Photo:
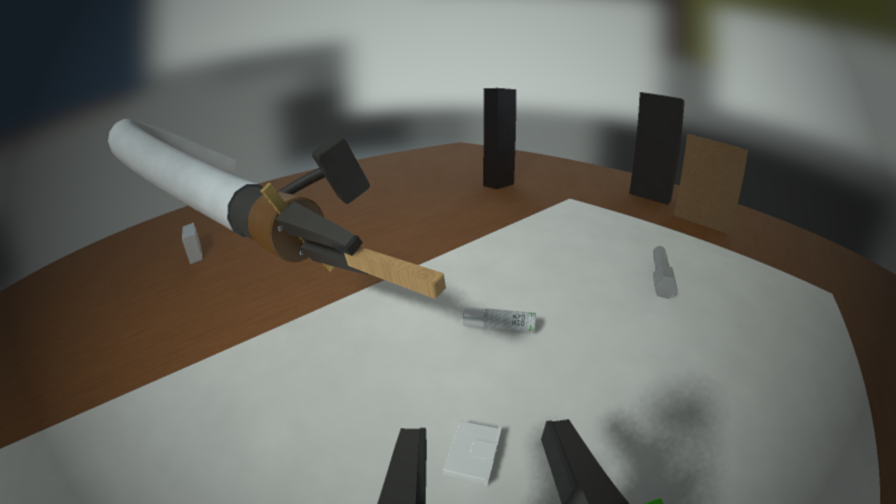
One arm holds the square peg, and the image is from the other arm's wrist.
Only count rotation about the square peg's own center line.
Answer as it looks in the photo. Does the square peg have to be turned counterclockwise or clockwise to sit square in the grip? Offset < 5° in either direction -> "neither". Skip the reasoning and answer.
counterclockwise

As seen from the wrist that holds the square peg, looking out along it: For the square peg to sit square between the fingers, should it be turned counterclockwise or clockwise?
clockwise

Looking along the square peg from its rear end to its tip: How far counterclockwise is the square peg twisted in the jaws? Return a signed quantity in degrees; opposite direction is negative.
+21

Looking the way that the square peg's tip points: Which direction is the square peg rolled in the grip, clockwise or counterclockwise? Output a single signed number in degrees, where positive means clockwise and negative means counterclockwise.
-21
